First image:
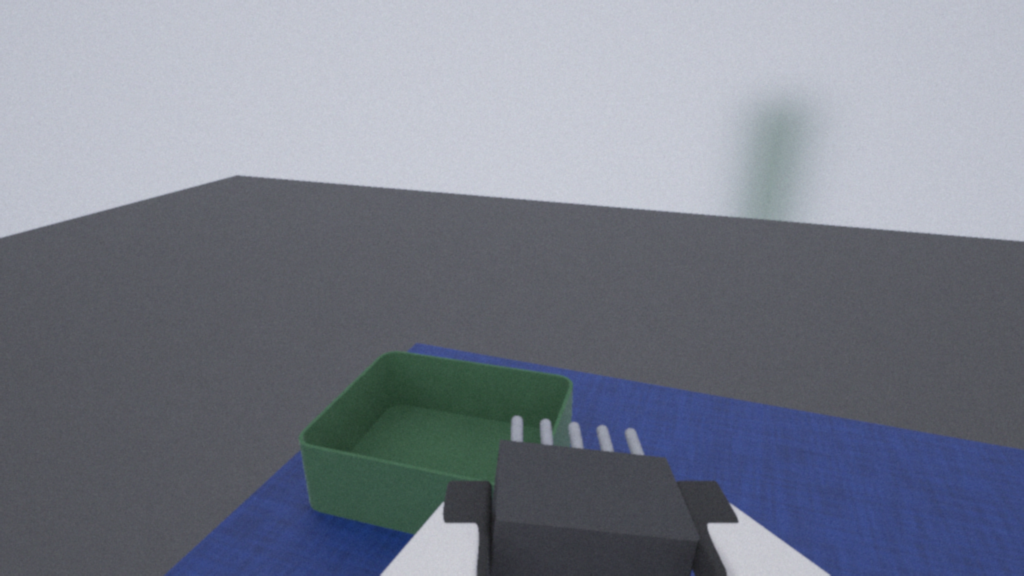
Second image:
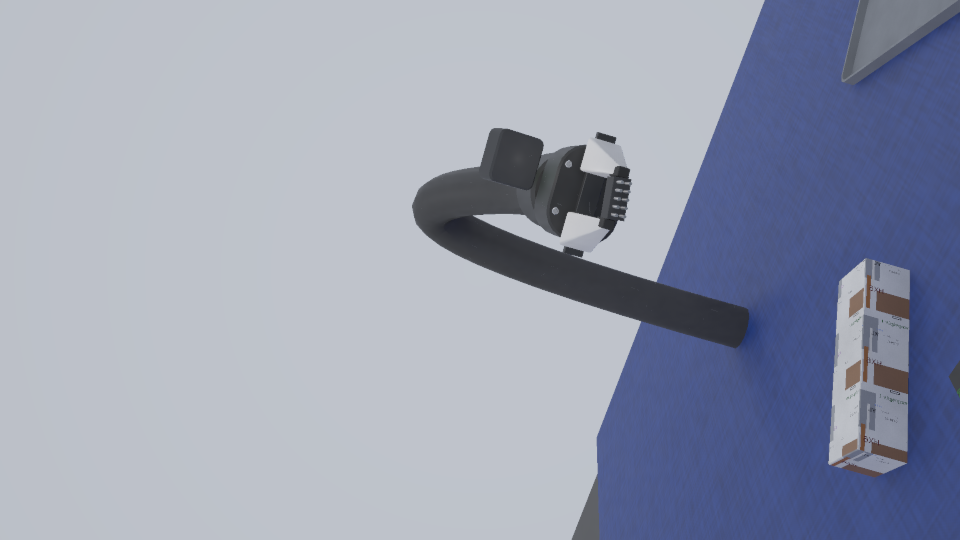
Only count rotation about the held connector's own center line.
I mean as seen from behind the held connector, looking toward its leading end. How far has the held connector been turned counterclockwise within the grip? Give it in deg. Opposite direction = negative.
-6.6
